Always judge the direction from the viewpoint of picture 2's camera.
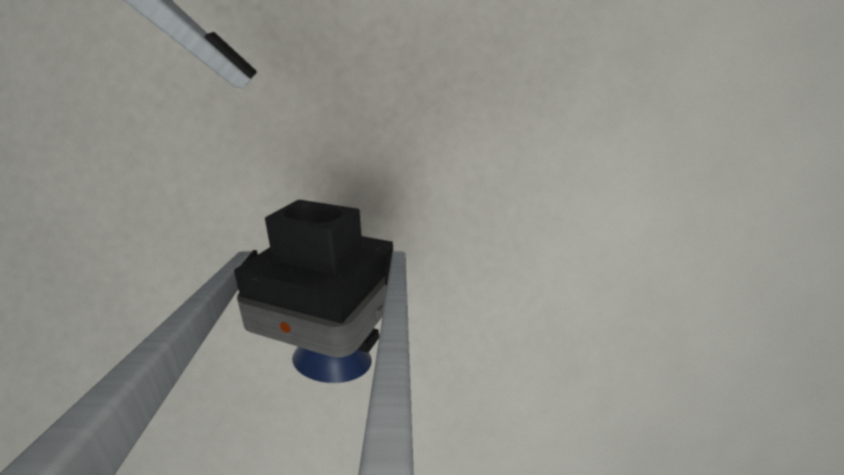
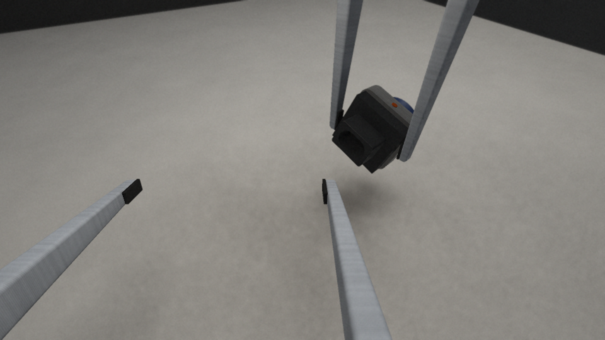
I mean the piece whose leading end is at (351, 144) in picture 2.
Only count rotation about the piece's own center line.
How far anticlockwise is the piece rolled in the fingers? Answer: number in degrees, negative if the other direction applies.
-21
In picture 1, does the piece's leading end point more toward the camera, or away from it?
toward
